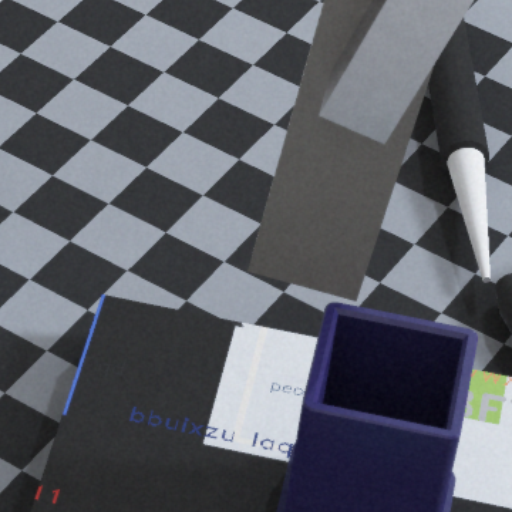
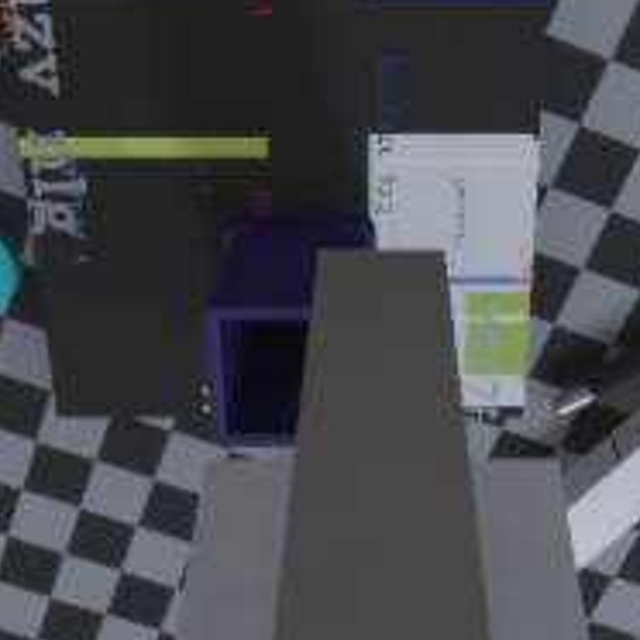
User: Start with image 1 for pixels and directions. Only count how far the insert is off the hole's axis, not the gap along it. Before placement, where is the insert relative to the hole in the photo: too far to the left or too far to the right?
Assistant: It's too far to the left.
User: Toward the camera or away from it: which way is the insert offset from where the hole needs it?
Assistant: Away
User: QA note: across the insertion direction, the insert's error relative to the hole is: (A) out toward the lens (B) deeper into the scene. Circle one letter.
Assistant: B
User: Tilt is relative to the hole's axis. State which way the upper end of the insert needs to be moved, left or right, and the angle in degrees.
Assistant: Left, 6 degrees
